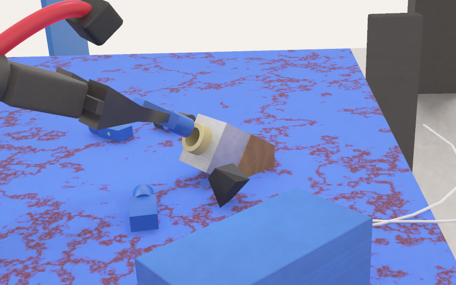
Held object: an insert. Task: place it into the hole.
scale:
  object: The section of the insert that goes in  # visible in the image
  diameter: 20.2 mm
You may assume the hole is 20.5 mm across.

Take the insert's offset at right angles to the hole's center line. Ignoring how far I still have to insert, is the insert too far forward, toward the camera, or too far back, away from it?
It's too far back.
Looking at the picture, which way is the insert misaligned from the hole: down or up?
Up
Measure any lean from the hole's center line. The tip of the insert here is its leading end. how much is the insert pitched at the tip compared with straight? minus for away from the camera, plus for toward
+8.0°
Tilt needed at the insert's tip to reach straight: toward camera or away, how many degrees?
Away, 8.0°
